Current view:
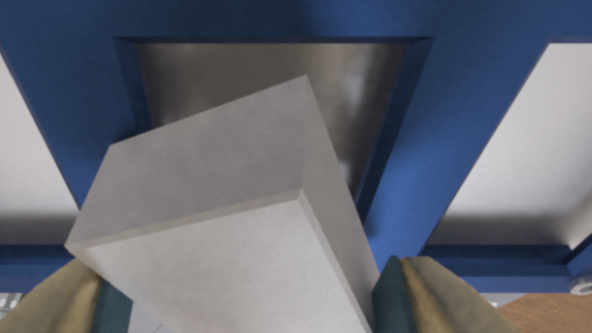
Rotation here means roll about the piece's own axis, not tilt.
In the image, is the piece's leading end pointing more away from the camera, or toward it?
away
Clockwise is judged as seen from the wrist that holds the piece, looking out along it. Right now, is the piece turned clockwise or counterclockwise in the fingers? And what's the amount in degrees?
counterclockwise, 25.5°
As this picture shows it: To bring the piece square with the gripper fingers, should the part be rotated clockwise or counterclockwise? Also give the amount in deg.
clockwise, 25.5°
